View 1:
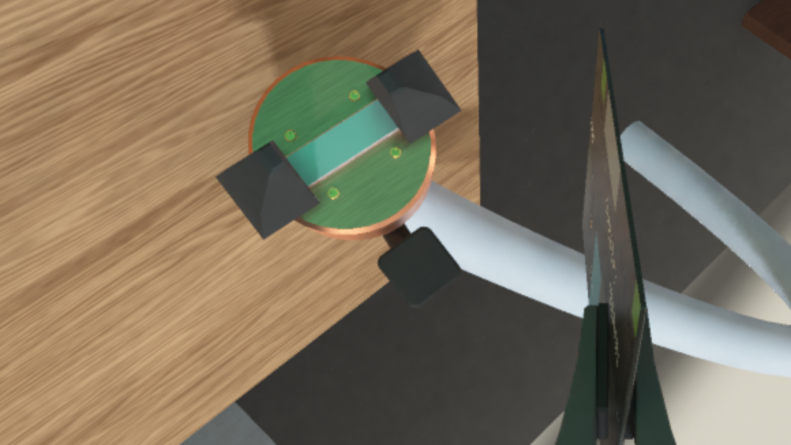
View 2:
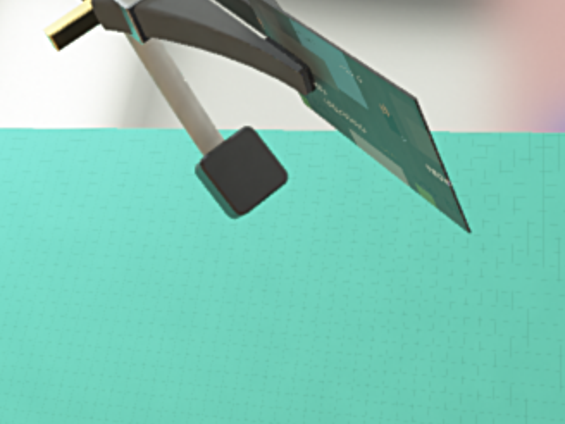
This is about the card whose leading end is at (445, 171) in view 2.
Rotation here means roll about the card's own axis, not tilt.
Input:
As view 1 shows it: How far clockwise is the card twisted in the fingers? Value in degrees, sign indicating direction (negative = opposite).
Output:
5.5
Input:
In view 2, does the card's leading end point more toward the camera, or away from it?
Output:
toward
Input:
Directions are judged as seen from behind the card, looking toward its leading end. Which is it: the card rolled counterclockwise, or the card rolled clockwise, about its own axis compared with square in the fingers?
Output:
clockwise
